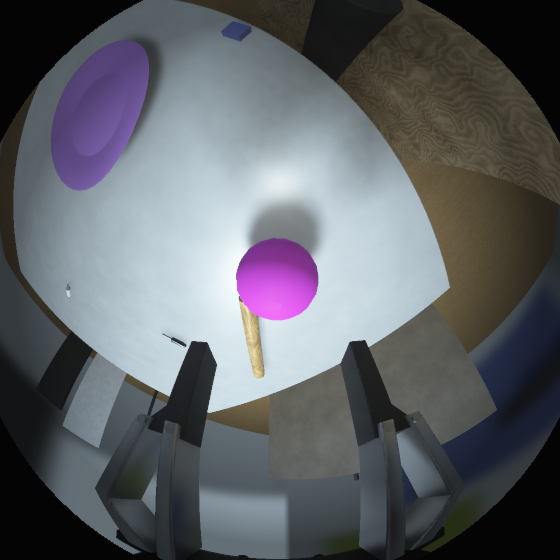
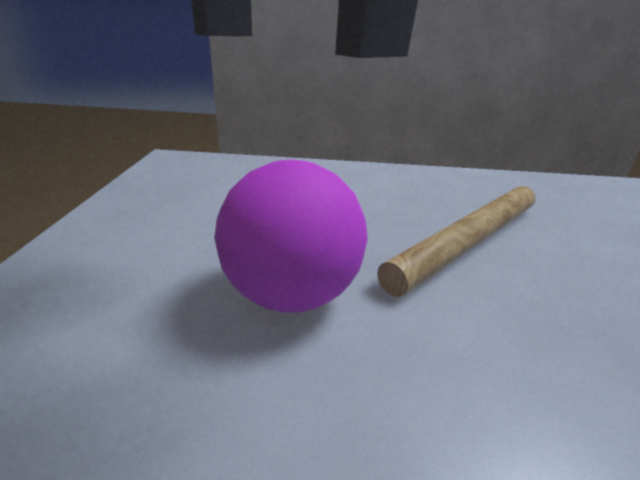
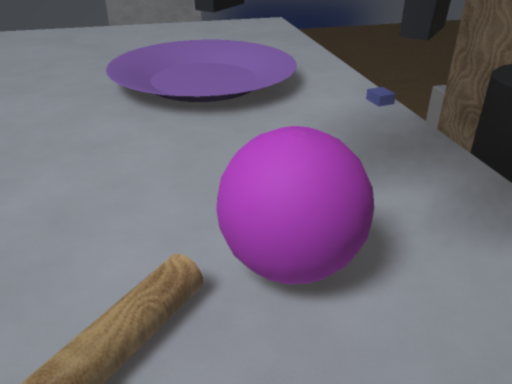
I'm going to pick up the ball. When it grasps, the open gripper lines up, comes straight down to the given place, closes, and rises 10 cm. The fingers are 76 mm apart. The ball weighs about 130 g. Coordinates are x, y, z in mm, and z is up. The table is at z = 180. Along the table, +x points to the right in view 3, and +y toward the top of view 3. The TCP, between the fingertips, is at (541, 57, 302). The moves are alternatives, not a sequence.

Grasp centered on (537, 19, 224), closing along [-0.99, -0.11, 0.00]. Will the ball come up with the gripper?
No

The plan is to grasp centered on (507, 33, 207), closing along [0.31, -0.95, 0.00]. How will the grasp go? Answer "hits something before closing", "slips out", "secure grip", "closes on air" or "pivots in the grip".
hits something before closing

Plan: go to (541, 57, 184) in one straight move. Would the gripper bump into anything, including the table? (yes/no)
yes

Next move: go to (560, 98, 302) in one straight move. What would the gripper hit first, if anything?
Nothing

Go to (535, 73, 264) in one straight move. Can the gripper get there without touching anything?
Yes.
